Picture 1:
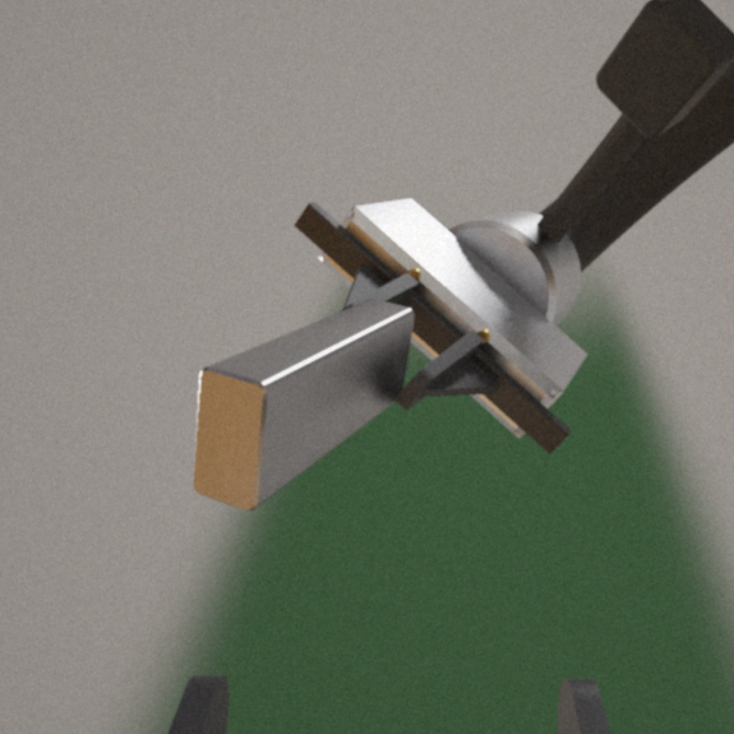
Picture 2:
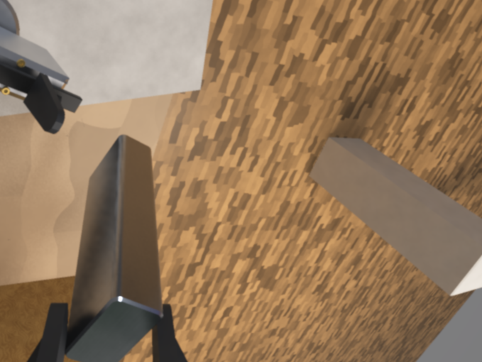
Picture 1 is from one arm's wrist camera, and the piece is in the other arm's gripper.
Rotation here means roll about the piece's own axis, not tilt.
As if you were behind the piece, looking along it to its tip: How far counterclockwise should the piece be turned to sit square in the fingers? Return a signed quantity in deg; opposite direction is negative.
28
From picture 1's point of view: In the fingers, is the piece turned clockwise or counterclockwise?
Counterclockwise
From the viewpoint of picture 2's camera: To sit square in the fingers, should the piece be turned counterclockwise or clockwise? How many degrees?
28 degrees counterclockwise
